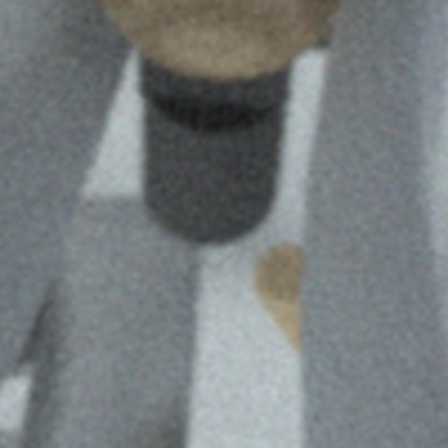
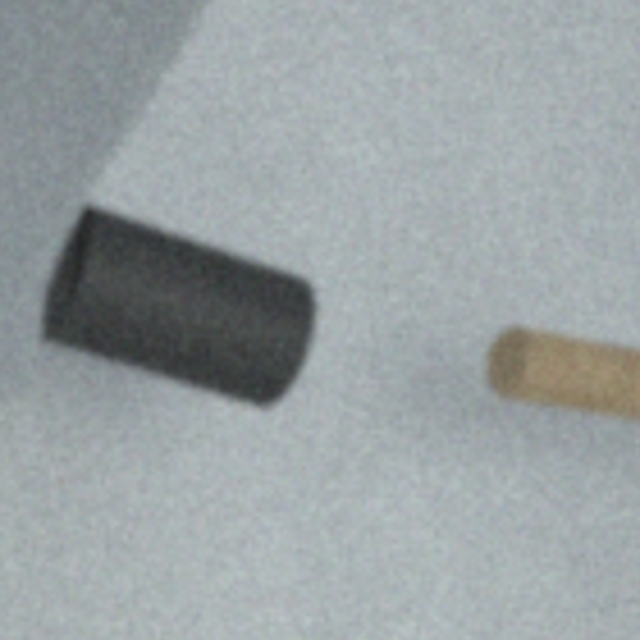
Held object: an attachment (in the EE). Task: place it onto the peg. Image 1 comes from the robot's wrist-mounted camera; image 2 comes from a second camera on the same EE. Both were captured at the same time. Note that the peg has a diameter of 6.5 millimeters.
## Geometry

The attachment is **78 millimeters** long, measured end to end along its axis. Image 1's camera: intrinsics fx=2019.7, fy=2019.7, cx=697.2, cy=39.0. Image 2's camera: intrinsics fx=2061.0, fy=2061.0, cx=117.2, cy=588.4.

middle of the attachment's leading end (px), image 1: (210,187)
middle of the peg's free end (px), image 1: (286,274)
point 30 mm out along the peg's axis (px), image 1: (219,165)
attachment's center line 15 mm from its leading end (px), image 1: (215,98)
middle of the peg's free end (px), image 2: (506,361)
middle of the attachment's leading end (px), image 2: (284,344)
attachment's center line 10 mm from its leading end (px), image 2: (173,307)
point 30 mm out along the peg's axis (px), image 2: (225,310)
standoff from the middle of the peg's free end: 24.2 mm
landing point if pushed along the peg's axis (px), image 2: (507,382)
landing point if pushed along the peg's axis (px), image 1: (265,272)
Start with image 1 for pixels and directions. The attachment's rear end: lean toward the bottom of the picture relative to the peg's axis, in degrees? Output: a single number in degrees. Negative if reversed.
-8
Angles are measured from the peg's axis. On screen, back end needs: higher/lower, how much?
Lower, 8°
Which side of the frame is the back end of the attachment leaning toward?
Right
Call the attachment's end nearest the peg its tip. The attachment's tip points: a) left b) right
a
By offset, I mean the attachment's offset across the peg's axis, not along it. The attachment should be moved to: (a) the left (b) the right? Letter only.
b
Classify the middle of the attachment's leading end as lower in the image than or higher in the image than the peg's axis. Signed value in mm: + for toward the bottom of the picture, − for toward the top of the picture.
-0.2
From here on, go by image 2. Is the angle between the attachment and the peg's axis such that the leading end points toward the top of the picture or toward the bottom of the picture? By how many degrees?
8 degrees down
